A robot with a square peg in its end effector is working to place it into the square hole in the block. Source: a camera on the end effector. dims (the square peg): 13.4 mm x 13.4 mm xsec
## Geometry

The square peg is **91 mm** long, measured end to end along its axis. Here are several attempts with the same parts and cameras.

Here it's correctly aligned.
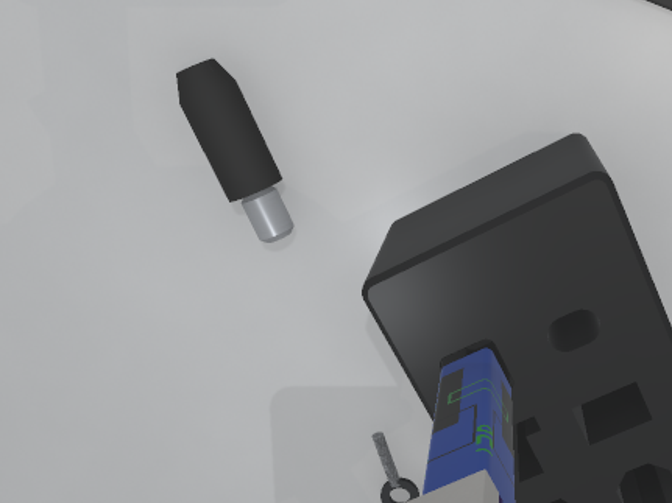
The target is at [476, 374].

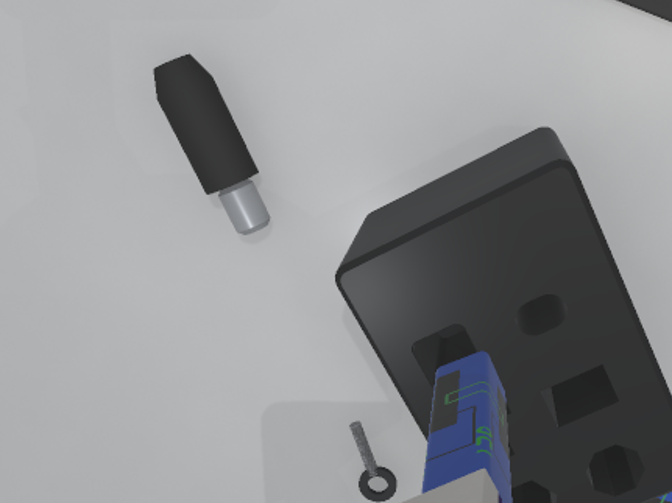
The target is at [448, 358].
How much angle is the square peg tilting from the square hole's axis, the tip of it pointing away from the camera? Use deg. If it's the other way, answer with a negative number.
0
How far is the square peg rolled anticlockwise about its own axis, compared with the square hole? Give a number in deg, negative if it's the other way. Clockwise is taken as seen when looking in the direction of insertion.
-3
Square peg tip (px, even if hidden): [470, 382]
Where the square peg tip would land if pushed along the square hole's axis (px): [471, 364]

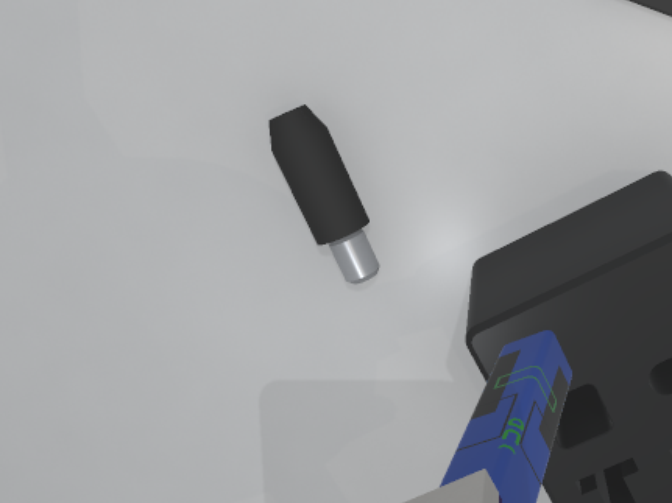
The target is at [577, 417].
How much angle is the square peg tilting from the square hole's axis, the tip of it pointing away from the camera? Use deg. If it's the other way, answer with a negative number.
-3
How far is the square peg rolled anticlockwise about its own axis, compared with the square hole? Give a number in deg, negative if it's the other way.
-1
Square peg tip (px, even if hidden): [537, 360]
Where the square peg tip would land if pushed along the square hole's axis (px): [537, 358]

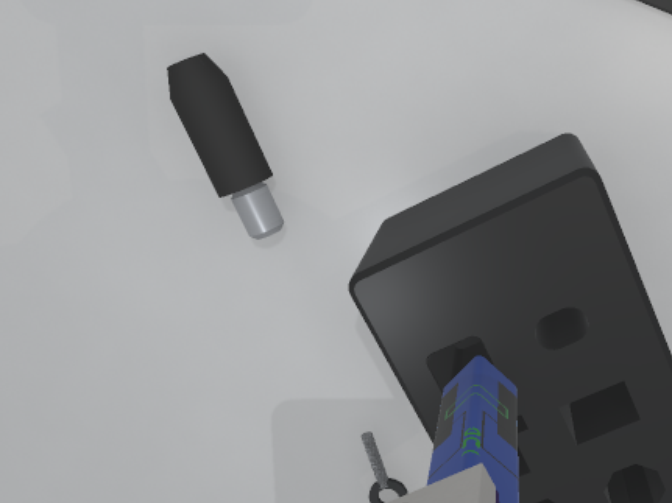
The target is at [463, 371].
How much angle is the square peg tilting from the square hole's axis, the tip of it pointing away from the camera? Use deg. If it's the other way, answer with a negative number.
1
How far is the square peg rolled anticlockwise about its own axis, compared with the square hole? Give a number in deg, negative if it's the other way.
21
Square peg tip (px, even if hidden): [480, 388]
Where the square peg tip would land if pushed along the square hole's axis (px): [480, 384]

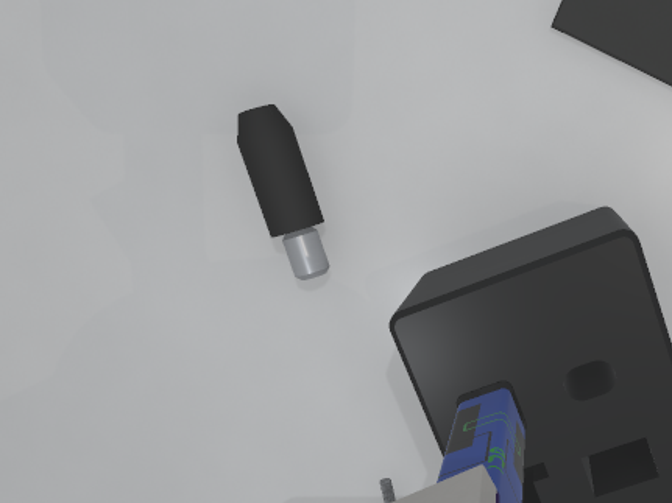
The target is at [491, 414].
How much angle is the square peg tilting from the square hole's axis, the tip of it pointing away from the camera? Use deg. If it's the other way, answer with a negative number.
0
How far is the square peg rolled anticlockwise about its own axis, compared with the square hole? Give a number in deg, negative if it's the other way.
0
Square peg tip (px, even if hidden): [491, 419]
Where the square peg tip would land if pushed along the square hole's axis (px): [492, 414]

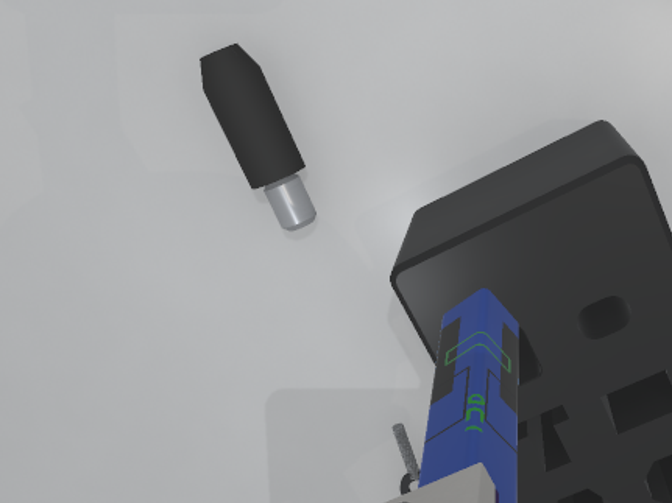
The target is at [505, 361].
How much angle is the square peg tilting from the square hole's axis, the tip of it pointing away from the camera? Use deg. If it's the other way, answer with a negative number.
-11
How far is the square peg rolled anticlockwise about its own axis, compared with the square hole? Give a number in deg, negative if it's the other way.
12
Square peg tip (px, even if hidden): [480, 320]
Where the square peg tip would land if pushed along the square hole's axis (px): [481, 314]

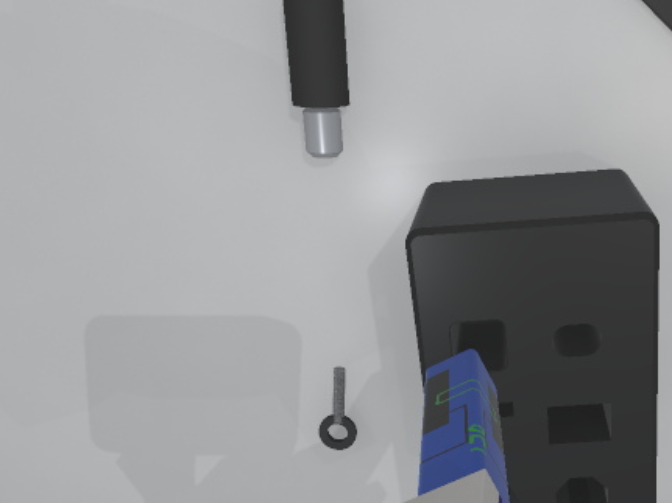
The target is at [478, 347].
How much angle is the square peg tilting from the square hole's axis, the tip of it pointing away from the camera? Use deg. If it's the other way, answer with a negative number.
1
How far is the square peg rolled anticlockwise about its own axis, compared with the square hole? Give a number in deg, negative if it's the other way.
21
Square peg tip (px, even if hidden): [461, 380]
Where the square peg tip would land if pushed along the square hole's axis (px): [464, 348]

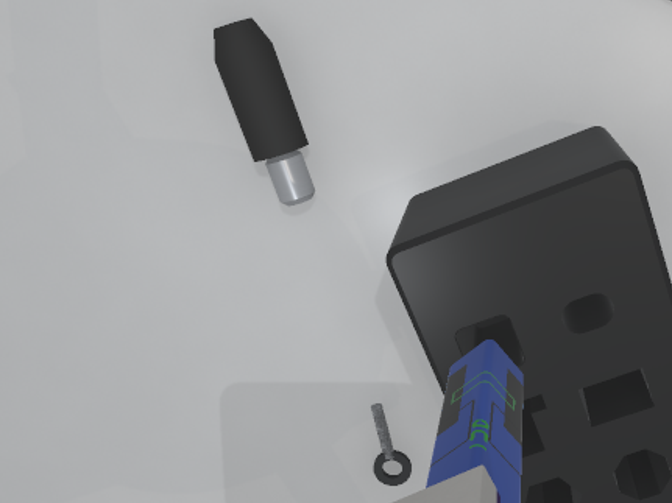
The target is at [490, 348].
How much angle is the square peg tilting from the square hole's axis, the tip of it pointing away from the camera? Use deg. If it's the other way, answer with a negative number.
-2
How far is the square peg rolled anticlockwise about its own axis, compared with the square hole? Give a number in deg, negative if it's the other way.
19
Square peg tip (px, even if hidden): [486, 371]
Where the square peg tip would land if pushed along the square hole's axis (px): [487, 353]
